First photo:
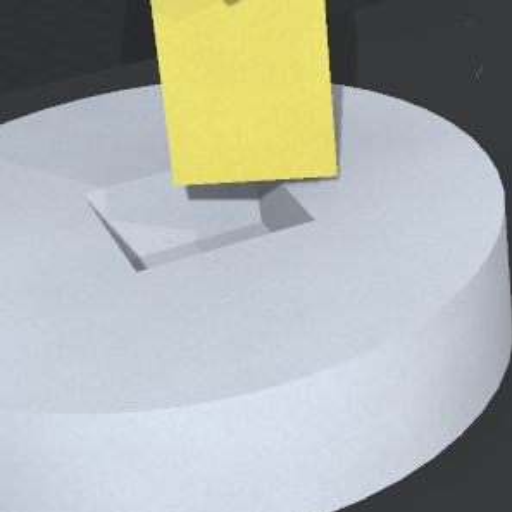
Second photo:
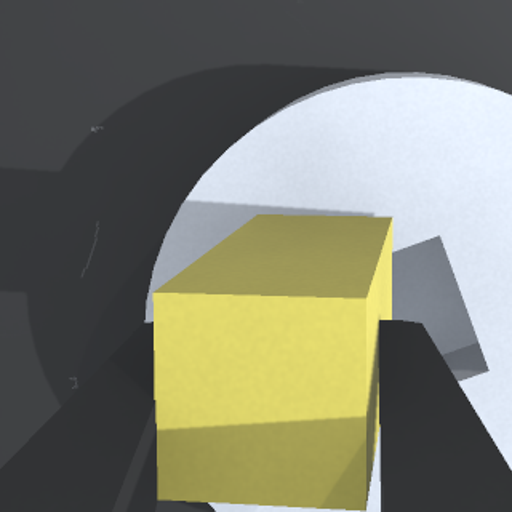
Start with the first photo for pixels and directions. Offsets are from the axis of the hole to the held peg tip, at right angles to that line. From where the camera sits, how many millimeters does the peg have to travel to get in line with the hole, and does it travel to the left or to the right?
9.8 mm, to the left

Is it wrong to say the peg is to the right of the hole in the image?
No

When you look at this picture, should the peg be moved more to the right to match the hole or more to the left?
left

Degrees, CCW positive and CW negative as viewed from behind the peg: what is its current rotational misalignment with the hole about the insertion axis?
-20°

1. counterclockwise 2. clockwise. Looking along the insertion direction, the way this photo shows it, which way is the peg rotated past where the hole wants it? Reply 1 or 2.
2

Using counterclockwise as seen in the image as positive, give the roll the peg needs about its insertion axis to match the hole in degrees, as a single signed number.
20

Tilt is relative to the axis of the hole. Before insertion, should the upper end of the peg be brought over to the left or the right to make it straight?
left

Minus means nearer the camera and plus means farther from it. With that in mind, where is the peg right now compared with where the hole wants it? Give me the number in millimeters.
+11.2 mm

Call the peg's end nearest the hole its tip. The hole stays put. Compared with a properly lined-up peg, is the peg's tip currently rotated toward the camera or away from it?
The tip is rotated 5° toward the camera.
